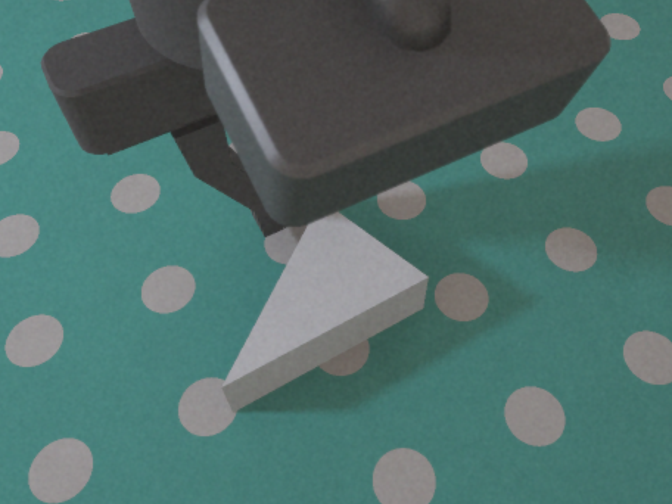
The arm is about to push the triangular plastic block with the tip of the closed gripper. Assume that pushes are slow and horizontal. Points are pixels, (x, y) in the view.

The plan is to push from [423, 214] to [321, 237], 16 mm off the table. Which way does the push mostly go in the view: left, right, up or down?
left

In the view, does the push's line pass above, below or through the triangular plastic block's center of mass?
Above it

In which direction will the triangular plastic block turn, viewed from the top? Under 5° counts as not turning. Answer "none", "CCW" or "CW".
CCW
